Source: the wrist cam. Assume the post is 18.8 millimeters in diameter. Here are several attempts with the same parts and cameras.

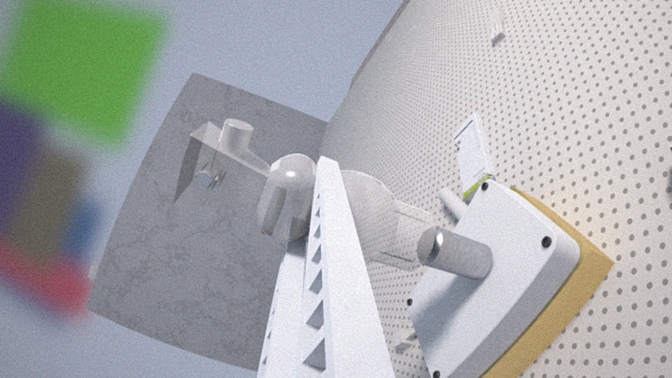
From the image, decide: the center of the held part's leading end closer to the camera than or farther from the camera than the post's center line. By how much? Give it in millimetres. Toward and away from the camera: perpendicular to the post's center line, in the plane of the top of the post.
0.0 mm

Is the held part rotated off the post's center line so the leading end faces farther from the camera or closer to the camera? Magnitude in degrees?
0 degrees

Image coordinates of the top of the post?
(425, 244)

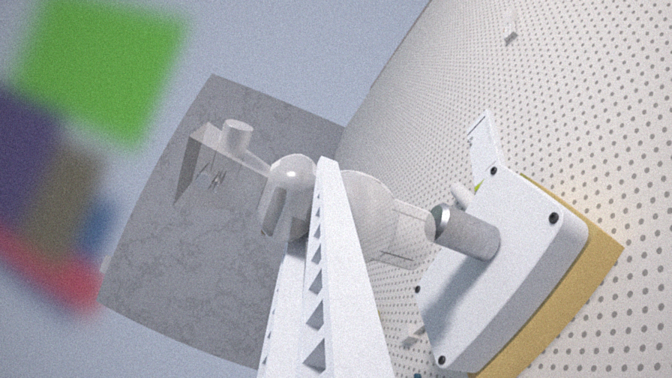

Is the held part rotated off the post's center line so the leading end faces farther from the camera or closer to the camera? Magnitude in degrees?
farther, 4 degrees

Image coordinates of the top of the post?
(433, 220)

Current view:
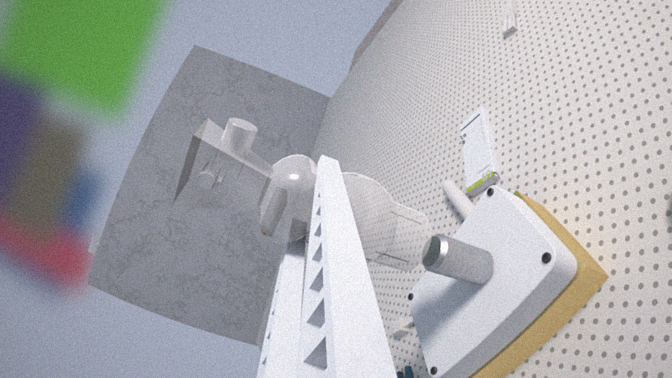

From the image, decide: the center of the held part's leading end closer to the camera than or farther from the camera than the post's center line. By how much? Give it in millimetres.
farther, 1.9 mm

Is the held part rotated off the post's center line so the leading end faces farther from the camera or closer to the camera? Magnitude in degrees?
farther, 3 degrees

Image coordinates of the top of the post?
(431, 251)

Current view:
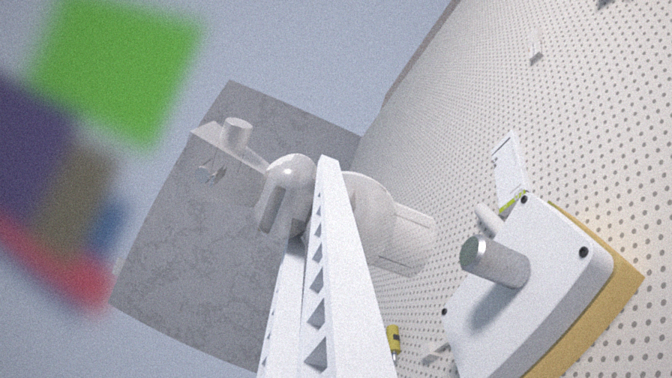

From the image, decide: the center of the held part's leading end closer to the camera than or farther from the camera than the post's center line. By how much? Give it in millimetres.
closer, 1.9 mm

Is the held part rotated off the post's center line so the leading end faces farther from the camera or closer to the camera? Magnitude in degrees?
closer, 1 degree

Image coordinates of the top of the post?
(468, 251)

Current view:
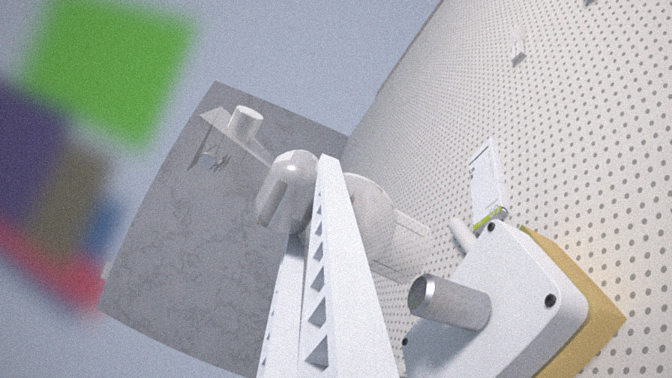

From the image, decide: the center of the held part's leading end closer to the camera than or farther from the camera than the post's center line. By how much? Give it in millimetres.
farther, 9.7 mm

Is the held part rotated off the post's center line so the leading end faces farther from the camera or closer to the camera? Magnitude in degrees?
farther, 3 degrees

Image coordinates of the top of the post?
(416, 293)

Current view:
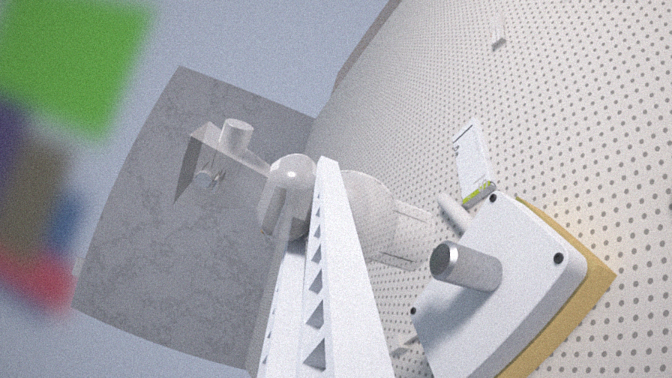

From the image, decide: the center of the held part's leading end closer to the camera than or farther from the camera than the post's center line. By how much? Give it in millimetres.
farther, 5.2 mm

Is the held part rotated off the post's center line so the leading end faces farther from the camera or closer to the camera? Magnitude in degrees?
closer, 3 degrees

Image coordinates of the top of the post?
(439, 259)

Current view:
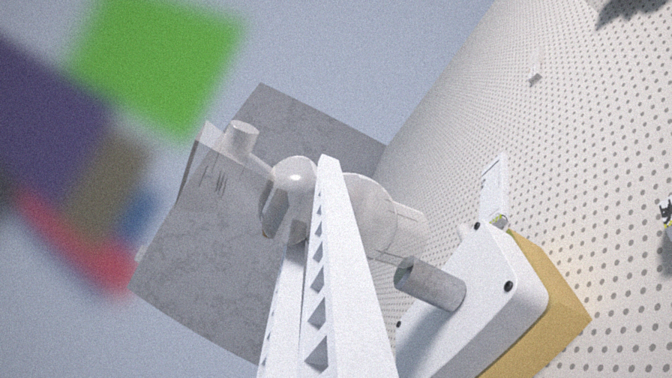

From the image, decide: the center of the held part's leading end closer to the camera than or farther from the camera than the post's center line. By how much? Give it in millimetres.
closer, 8.5 mm

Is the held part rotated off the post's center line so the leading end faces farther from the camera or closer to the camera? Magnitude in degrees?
farther, 20 degrees

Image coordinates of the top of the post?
(400, 270)

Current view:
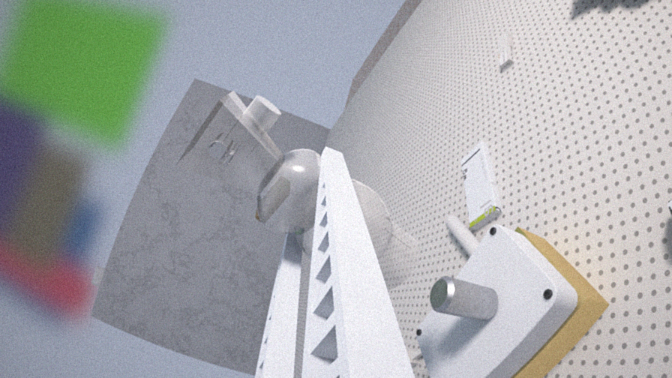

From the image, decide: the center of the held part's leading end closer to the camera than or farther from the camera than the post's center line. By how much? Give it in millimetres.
farther, 1.9 mm

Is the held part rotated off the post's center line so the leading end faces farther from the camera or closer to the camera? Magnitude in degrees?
farther, 11 degrees

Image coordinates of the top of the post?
(438, 293)
